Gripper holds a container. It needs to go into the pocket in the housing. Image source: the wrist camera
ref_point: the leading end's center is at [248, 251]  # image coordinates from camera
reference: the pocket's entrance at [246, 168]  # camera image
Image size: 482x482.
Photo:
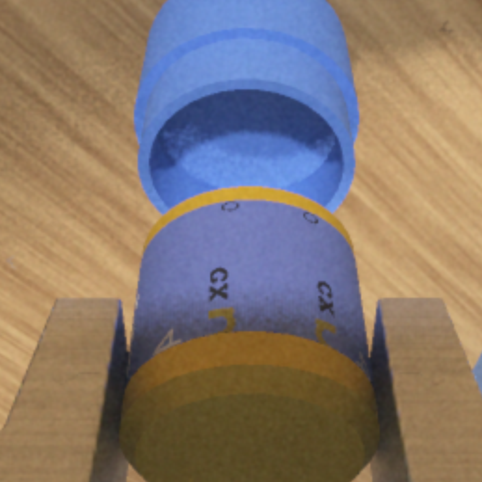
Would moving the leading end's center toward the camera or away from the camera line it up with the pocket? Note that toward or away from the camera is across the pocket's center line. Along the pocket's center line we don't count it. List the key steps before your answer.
Leading end at [248, 251], pocket at [246, 168]
Gap along the axis ≈ 22.4 mm
Pushed straight in, it lands at [248, 148]
Its miss has a component of 19.8 px toward the camera
Scale that way ≈ 4.69 px/mm
Offset = 19.8 / 4.69 = 4.2 mm
Final answer: away

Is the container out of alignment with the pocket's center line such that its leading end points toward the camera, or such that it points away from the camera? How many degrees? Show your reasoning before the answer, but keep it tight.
If it were straight, the container would be seen about 47° from end-on
It's seen about 49° from end-on
Its back end leans 49 - 47 = 2° away from the camera, so its leading end points toward the camera
Final answer: toward, 2 deg

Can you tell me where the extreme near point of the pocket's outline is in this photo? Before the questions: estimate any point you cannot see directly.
[246, 89]

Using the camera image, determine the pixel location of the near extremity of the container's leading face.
[248, 186]

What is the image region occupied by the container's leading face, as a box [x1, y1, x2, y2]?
[158, 186, 337, 308]

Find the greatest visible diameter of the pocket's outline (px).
194 px

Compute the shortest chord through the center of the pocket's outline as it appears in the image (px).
148 px

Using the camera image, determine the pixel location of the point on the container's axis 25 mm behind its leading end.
[249, 420]

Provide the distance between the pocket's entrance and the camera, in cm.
13.5 cm

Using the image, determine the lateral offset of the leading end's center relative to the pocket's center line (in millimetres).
4.2 mm
